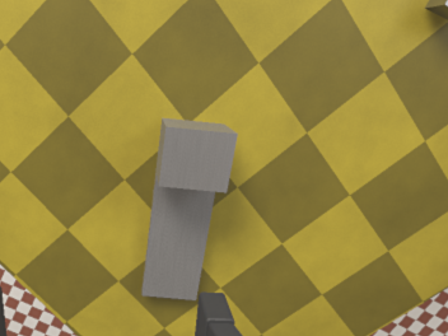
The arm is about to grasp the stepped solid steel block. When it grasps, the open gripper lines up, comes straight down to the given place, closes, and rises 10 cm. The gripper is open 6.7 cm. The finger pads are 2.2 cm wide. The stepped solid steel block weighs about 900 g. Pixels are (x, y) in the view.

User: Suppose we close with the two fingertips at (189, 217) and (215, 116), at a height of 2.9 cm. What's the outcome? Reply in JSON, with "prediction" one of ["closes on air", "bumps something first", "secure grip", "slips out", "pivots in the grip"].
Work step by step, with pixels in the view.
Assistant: Way in: clear.
The fingers overlap it by 1.7 cm from their tips.
Width at the pads: 3.7 cm
Once gripped, the pads press on it head-on.
Weight: about 900 g
Center of mass: (186, 189), 2.7 cm horizontally from the middle of where it's gripped
The pads can hold that.
Answer: {"prediction": "secure grip"}
